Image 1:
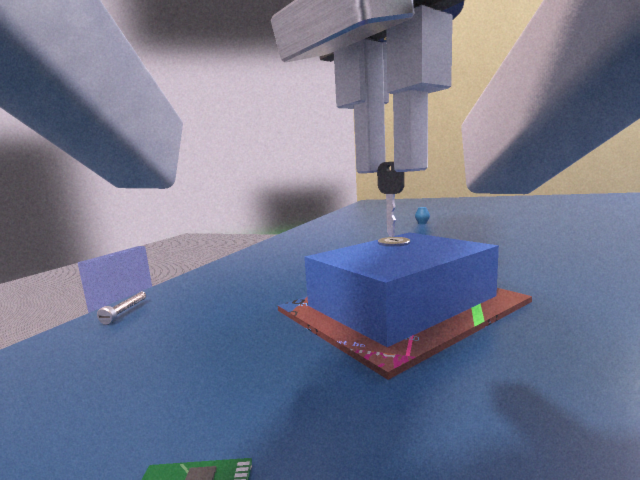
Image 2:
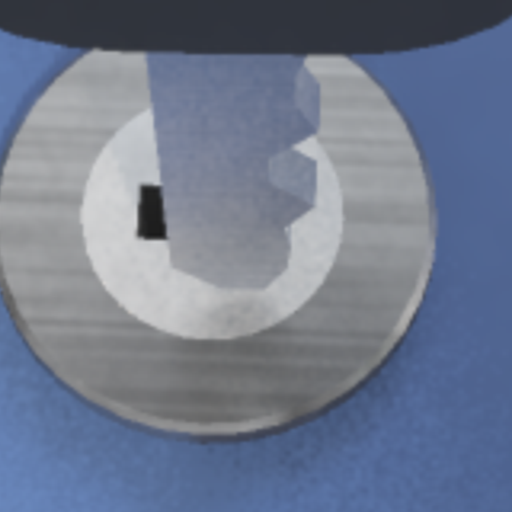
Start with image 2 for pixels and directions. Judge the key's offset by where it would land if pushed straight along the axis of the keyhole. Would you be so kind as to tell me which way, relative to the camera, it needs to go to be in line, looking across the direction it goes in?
Away from the camera
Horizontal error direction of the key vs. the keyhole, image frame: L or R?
R
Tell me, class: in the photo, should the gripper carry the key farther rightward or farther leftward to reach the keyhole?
It should carry it farther leftward.
